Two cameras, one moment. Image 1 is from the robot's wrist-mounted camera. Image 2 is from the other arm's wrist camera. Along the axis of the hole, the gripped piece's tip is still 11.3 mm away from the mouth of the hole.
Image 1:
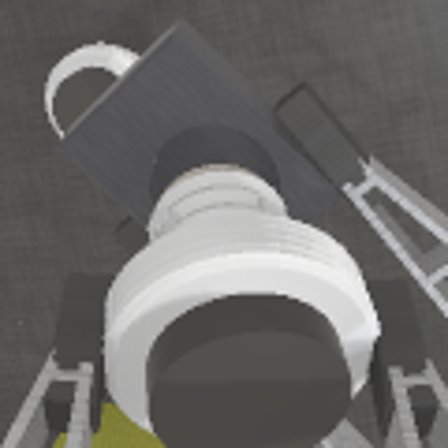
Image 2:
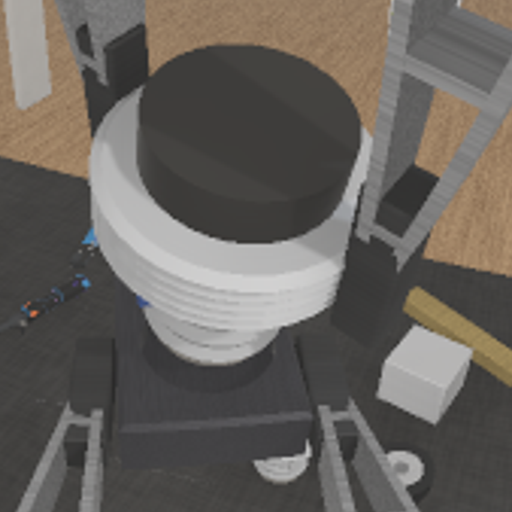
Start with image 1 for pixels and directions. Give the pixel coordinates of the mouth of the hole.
(214, 186)
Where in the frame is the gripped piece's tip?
(215, 213)
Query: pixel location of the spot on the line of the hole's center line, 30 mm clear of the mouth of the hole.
(199, 245)
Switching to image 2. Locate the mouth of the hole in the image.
(208, 340)
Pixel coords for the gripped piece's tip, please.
(211, 313)
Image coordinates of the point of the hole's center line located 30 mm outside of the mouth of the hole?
(214, 241)
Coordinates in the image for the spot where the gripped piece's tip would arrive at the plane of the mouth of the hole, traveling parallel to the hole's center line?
(209, 347)
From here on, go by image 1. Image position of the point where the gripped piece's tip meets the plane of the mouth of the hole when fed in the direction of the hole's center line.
(220, 192)
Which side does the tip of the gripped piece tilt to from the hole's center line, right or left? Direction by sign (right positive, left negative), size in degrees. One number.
-13
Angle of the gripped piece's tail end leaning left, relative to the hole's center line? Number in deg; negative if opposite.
-13
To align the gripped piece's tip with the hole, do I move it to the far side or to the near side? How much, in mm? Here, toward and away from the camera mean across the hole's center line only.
Near side, 1.2 mm
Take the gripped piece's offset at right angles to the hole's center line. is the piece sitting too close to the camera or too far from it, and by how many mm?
too far from the camera, 1.2 mm
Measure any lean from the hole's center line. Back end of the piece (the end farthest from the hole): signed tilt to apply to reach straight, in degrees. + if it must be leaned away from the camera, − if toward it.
-6°
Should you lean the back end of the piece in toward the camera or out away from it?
toward
